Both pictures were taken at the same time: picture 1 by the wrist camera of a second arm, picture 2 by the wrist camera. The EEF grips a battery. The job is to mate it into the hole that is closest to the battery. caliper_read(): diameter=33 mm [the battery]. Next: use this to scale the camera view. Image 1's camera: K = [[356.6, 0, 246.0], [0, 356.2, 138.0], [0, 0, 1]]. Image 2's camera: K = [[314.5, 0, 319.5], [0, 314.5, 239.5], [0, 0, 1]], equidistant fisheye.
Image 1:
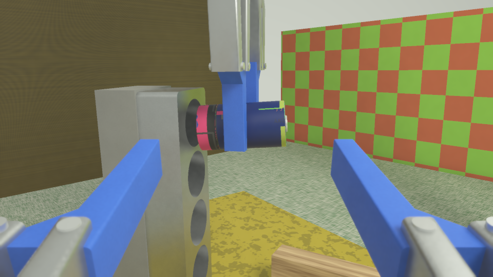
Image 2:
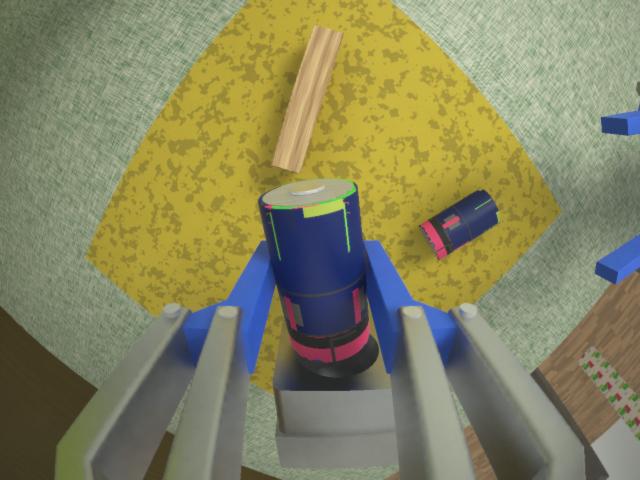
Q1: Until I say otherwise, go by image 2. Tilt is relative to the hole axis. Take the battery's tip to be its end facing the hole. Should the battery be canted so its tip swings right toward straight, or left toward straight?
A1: Left

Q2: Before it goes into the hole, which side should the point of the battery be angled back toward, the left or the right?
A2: It should be angled back toward the left.

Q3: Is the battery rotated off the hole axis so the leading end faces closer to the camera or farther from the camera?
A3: Farther

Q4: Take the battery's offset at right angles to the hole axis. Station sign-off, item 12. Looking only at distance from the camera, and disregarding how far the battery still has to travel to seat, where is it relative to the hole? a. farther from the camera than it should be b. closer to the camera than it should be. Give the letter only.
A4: a

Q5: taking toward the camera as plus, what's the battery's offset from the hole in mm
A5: -4 mm

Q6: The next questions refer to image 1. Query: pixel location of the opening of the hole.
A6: [194, 122]

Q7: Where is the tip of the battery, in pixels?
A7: [201, 127]

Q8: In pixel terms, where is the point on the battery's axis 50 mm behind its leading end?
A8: [269, 124]

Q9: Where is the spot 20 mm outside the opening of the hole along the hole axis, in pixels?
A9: [221, 123]

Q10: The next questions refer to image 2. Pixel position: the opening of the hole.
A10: [336, 347]

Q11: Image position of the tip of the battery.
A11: [329, 334]

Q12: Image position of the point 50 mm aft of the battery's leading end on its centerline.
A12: [312, 221]

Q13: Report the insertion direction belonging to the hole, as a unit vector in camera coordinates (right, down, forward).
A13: [0.00, 0.93, 0.36]

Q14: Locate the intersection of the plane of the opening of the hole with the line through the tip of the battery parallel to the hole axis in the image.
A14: [329, 341]

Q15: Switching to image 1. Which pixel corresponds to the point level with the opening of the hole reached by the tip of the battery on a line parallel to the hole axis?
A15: [196, 127]
